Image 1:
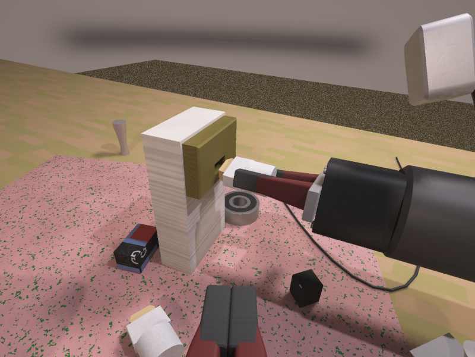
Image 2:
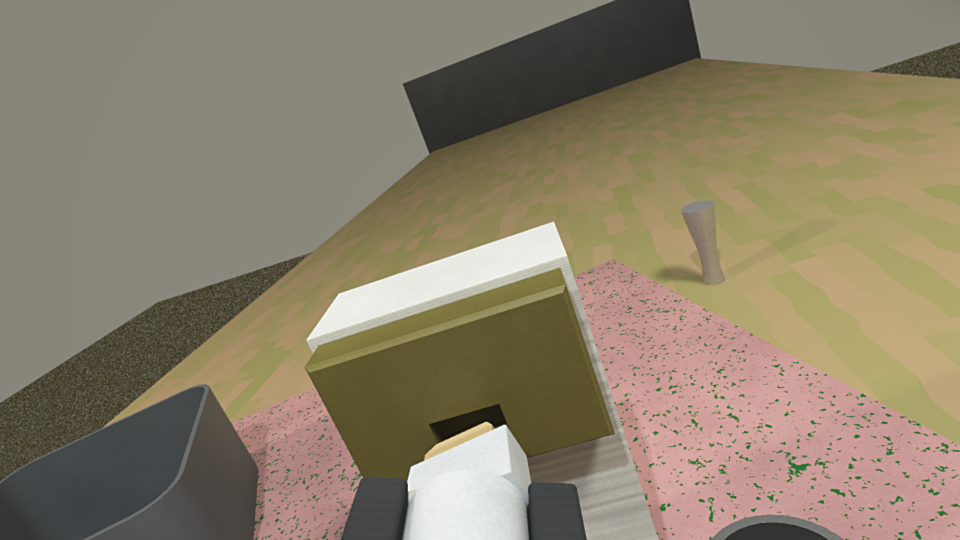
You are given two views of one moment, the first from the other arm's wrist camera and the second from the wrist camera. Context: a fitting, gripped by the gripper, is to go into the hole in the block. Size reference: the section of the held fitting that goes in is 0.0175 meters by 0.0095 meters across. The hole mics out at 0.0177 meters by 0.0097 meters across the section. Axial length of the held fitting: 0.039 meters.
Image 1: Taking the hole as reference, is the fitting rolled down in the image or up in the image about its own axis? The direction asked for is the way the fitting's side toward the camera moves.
Down
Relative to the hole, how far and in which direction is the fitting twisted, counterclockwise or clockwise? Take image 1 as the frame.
It's twisted 10° counterclockwise.
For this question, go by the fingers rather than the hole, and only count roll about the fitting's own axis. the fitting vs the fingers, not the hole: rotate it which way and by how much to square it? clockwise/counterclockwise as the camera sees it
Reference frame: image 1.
clockwise, 30°
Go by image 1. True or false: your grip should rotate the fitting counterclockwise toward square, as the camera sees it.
False
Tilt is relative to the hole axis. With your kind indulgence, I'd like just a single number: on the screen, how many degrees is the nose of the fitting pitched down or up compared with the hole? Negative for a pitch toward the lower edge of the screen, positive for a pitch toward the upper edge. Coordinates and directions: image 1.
+2°
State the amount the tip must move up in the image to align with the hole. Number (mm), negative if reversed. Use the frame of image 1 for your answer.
2
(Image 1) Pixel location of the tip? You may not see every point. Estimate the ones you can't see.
(222, 168)
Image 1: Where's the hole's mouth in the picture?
(219, 165)
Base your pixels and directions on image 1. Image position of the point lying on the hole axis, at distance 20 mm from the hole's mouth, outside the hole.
(244, 170)
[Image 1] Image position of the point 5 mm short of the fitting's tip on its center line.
(228, 170)
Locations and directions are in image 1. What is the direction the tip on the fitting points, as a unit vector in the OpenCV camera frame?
[-0.92, -0.26, 0.29]
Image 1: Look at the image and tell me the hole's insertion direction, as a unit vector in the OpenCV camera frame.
[-0.92, -0.23, 0.32]
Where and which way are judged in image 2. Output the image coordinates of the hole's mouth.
(470, 430)
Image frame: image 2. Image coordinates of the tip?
(469, 444)
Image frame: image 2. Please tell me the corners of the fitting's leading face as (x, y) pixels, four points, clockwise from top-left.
(436, 444), (486, 421), (501, 443), (452, 465)
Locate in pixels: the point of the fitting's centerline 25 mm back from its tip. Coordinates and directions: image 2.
(465, 532)
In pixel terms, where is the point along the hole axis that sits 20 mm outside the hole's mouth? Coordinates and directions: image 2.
(466, 491)
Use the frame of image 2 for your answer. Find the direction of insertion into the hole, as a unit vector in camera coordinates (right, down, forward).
[0.03, -0.34, 0.94]
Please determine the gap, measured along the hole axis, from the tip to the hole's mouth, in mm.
3 mm
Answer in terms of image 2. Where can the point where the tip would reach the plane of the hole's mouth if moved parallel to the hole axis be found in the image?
(469, 436)
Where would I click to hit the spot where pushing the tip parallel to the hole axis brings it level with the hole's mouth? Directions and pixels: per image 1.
(219, 167)
